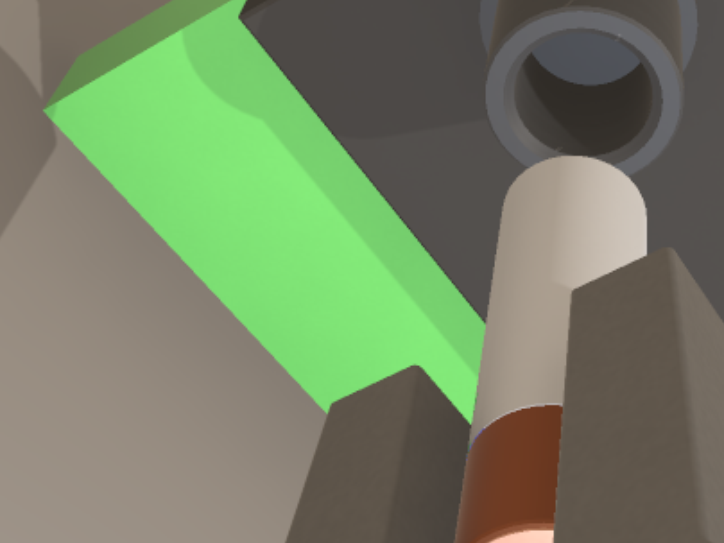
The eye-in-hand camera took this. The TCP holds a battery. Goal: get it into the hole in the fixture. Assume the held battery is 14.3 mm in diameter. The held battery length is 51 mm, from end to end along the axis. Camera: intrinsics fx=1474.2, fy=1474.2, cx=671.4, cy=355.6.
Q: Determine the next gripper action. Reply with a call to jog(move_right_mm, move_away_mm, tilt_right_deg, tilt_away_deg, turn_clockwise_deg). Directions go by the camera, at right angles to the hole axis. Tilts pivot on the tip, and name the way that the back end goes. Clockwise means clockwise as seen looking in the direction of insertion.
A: jog(0.0, 0.1, 0, 0, 0)
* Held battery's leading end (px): (574, 215)
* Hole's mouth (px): (583, 101)
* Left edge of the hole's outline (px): (513, 95)
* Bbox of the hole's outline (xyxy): [513, 38, 652, 160]
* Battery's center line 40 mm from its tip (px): (554, 496)
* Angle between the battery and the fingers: 0°
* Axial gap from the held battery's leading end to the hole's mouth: 2.3 cm
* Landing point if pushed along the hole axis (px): (583, 100)
